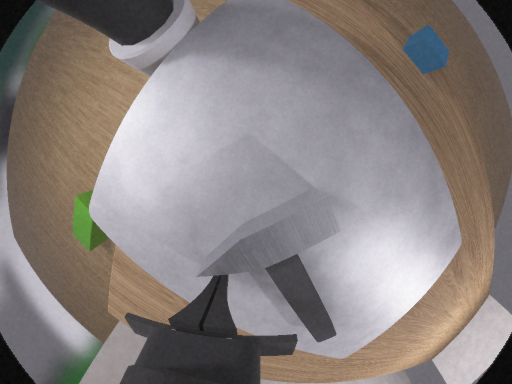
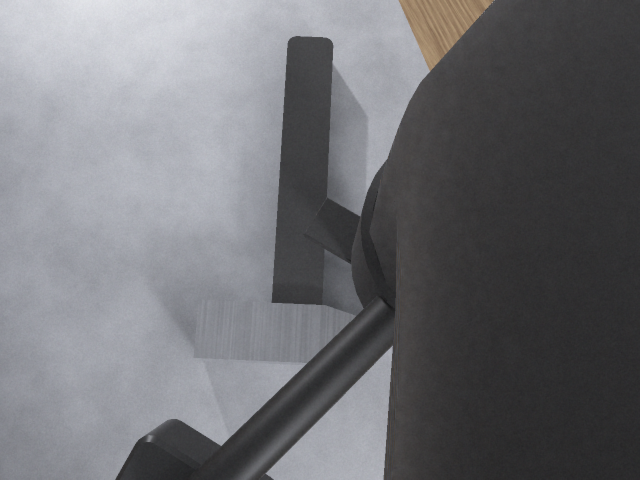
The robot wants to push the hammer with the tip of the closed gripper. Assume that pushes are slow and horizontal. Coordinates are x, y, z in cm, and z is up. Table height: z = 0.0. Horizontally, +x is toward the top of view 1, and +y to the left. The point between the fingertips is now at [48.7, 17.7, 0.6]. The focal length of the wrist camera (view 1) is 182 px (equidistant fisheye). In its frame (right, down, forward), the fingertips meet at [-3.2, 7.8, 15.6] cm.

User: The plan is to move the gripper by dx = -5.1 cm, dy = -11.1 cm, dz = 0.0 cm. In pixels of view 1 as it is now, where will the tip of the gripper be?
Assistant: [326, 305]

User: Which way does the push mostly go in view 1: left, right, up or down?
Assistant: right

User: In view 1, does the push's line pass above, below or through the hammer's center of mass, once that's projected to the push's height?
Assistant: Below it

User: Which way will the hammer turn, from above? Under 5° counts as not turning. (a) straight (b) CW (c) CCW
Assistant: c
